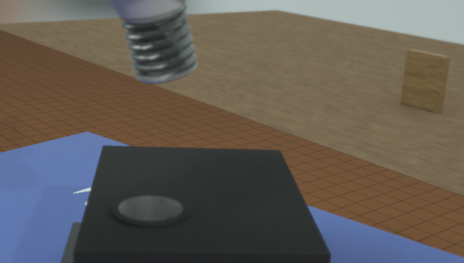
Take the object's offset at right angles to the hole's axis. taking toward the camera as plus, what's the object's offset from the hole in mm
+8.3 mm
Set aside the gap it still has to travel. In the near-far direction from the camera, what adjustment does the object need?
Move it farther from the camera.
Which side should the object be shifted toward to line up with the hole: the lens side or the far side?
the far side
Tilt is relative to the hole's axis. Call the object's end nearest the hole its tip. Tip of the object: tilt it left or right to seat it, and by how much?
Left by 14°
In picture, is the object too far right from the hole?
Yes
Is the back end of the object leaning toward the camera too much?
Yes
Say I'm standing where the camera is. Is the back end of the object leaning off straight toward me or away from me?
Toward
